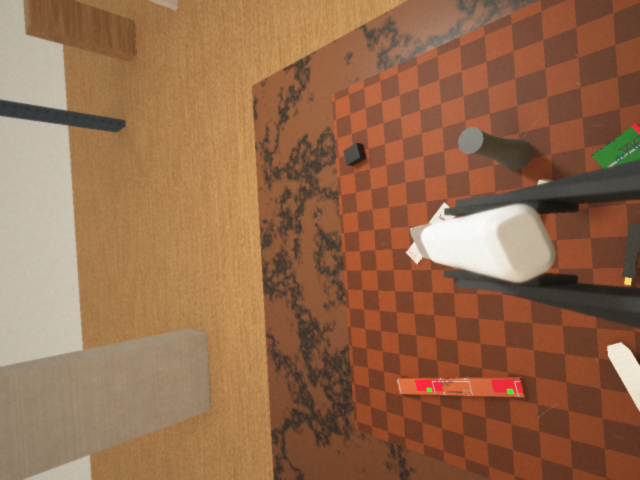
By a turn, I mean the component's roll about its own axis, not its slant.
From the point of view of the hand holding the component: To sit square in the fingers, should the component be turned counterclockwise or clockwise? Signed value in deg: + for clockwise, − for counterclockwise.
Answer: 26
